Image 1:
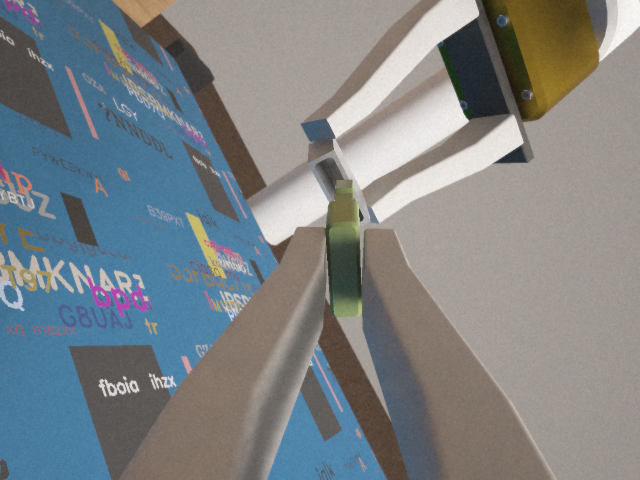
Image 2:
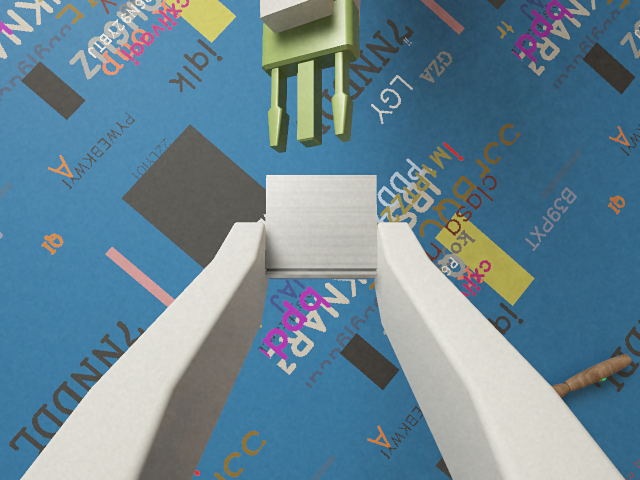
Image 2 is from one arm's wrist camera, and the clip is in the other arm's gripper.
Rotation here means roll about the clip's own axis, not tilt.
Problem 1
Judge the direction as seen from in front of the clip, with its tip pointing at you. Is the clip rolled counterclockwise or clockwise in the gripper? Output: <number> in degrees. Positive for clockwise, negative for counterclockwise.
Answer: 4
